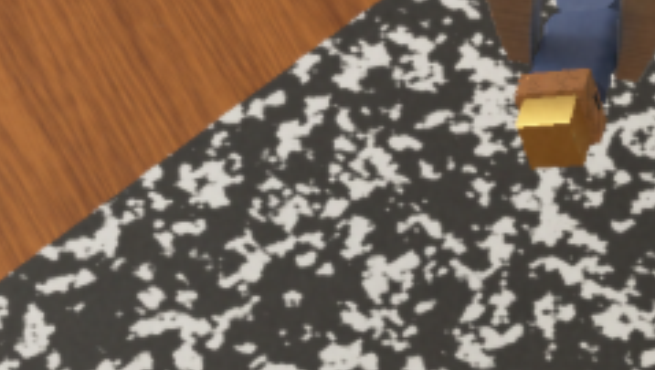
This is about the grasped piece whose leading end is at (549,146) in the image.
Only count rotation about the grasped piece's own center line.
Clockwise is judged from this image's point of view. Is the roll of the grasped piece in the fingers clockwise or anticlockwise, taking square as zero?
anticlockwise
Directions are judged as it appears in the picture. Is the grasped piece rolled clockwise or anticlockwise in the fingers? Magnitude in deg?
18° anticlockwise
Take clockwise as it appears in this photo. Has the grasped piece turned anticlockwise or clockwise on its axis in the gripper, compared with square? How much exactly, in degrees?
18° anticlockwise
